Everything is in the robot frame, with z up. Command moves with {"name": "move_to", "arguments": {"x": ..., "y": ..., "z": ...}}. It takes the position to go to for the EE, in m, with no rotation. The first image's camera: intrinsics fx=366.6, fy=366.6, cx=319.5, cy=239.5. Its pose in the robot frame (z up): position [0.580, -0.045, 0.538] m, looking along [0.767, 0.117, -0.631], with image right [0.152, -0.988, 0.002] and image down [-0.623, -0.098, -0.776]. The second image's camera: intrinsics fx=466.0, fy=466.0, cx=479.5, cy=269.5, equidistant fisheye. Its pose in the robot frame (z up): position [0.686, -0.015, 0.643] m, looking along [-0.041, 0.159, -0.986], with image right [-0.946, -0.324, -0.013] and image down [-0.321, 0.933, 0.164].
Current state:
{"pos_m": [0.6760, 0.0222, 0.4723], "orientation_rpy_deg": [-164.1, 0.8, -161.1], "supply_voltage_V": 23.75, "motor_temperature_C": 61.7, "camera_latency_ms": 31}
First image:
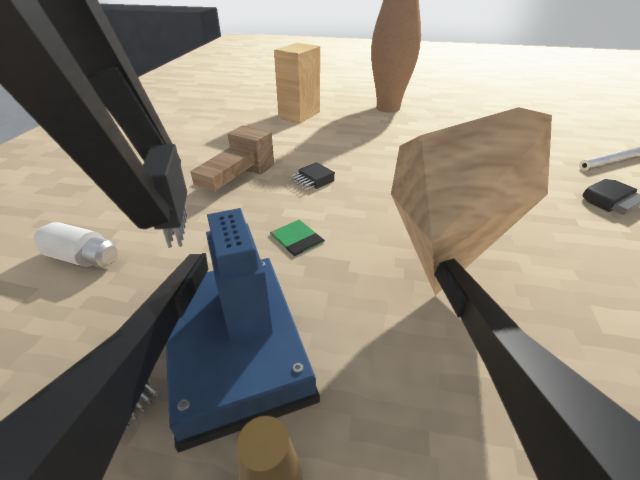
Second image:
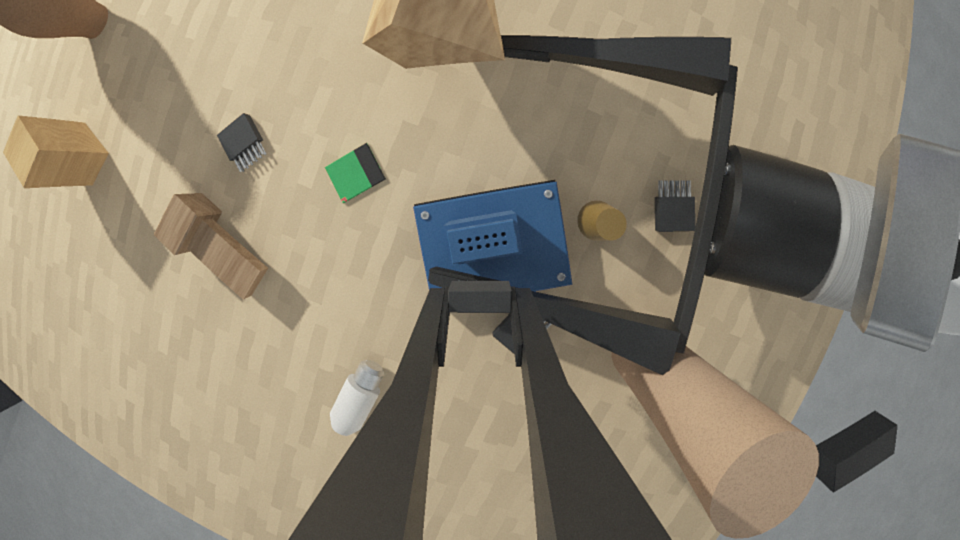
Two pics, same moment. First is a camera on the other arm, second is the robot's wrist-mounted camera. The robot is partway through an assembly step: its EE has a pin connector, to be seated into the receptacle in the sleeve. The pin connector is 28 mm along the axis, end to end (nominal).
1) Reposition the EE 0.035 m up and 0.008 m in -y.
{"name": "move_to", "arguments": {"x": 0.6760, "y": 0.0142, "z": 0.5073}}
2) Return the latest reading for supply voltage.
23.75 V
